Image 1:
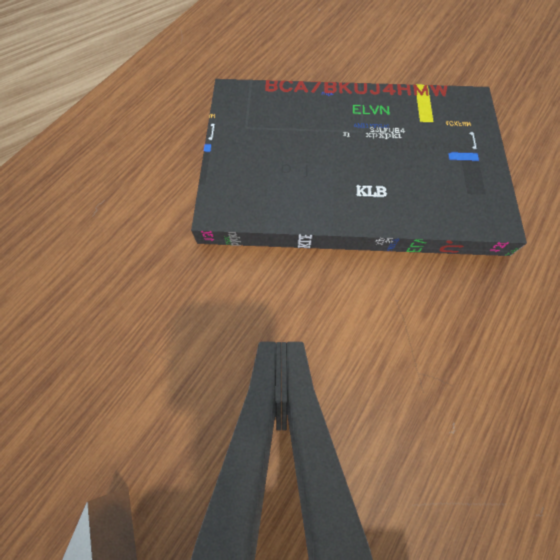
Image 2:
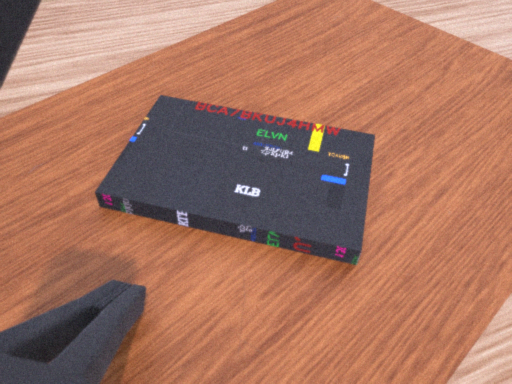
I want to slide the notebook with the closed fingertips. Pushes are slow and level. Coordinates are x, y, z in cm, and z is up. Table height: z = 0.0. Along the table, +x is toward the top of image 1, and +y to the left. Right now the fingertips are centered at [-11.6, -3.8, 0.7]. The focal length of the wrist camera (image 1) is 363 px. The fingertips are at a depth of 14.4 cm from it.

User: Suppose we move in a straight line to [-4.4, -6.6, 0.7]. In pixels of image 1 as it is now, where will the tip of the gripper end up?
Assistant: [340, 200]

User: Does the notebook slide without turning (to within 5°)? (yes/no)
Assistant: yes

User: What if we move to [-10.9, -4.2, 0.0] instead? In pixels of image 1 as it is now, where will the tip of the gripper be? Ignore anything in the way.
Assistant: [288, 341]

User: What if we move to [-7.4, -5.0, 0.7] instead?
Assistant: [307, 259]

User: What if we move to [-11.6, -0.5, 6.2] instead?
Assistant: [150, 314]
